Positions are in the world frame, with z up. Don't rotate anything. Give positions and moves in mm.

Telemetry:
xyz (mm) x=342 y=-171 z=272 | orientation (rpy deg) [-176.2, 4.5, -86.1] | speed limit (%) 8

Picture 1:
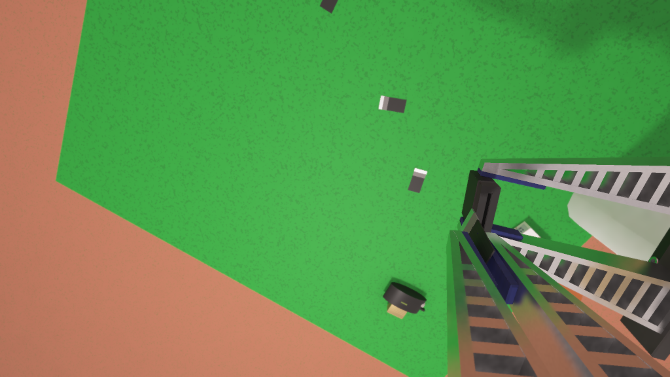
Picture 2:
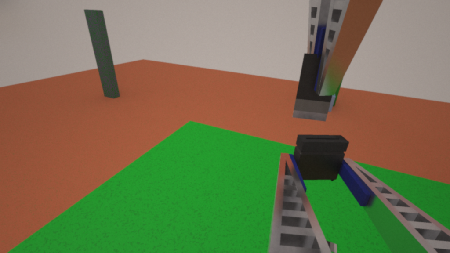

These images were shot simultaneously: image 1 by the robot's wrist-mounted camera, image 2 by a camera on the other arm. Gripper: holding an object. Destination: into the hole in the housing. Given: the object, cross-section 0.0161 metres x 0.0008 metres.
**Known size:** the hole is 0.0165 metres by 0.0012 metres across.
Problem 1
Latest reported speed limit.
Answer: 8%

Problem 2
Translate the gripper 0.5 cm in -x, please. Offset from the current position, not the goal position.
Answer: x=-5 y=0 z=0
